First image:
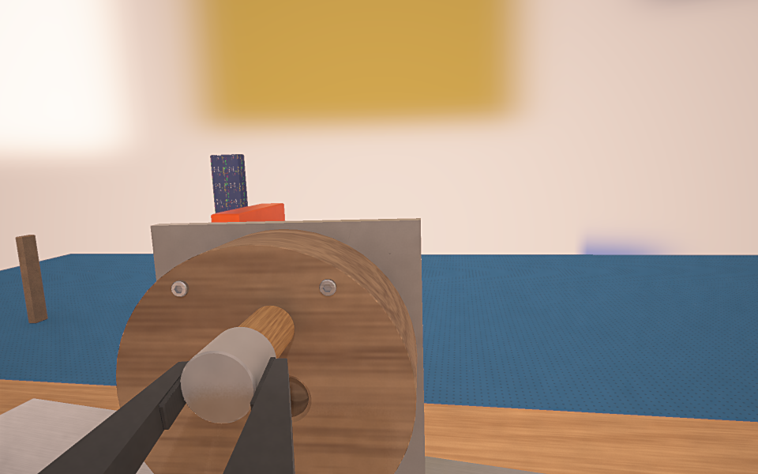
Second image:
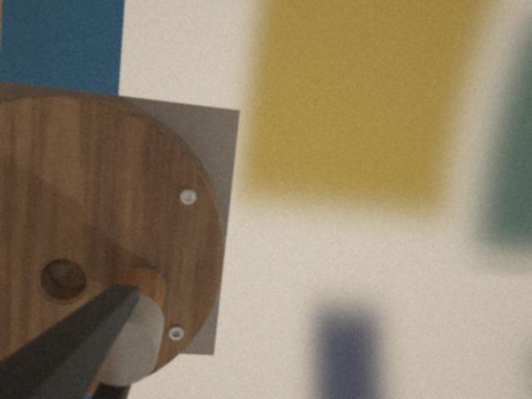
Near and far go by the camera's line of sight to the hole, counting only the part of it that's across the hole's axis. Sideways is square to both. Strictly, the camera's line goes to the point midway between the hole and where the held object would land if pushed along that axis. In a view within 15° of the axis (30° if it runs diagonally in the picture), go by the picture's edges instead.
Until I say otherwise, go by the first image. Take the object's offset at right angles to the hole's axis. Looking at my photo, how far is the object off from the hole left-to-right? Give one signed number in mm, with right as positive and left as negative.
-2.5 mm
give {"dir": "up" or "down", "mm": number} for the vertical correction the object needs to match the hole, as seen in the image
{"dir": "down", "mm": 29.7}
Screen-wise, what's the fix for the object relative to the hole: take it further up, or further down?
Take it further down on the screen.
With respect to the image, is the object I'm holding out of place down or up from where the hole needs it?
up
